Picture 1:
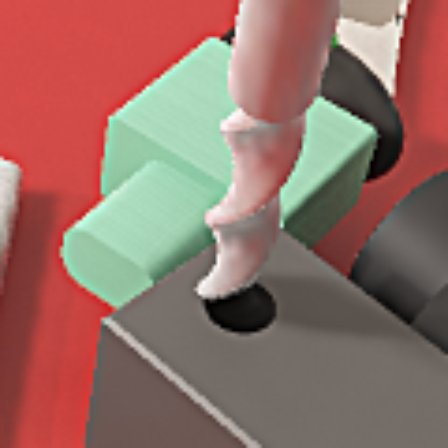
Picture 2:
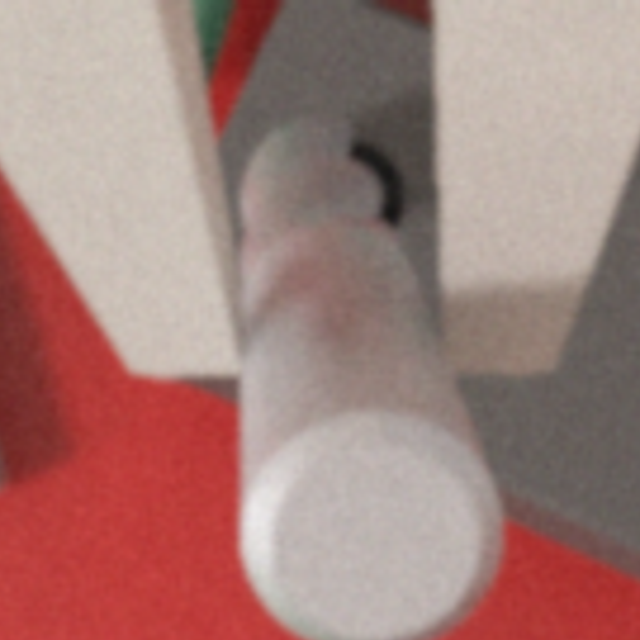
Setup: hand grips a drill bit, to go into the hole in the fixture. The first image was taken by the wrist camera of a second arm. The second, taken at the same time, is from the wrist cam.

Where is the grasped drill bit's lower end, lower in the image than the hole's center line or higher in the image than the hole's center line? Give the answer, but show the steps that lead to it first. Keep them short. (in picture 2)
Lower end at (304, 167), hole at (340, 198)
Gap along the axis ≈ 1.5 mm
Pushed straight in, it lands at (305, 170)
Its miss has a component of 28.6 px toward the top of the picture
Scale that way ≈ 10.53 px/mm
Offset = 28.6 / 10.53 = 2.7 mm
Final answer: higher
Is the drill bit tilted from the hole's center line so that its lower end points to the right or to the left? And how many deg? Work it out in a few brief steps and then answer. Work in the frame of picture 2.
Lower end at (304, 167)
50 mm back along its center line: (323, 267)
If it were straight, that would be at (282, 30)
The difference has a component of 40.0 px to the right
At about 14.8 px/mm, that's 40.0 / 14.8 = 2.7 mm
Its tail end leans asin(2.7 / 50) = 3° that way, so its lower end points to the left
Final answer: 3° left
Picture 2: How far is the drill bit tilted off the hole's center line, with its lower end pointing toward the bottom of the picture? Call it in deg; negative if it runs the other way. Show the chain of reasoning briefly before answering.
Lower end at (304, 167)
50 mm back along its center line: (323, 267)
If it were straight, that would be at (282, 30)
The difference has a component of 229.1 px toward the bottom of the picture
At about 13.81 px/mm, that's 229.1 / 13.81 = 16.6 mm
Its tail end leans asin(16.6 / 50) = 19° that way, so its lower end points toward the top of the picture
Final answer: -19
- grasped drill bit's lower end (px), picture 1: (228, 281)
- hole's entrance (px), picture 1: (240, 305)
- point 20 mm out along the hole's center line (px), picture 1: (261, 218)
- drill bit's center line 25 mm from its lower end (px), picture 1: (243, 215)
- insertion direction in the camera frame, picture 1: [-0.08, 0.65, 0.76]
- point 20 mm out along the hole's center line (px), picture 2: (337, 155)
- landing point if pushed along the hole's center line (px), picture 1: (227, 287)
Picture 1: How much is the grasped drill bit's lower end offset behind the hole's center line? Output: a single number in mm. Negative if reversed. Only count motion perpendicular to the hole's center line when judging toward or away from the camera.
3.2
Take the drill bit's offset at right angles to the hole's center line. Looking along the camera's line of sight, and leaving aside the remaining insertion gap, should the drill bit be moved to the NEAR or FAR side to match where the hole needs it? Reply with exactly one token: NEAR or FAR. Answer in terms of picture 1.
NEAR
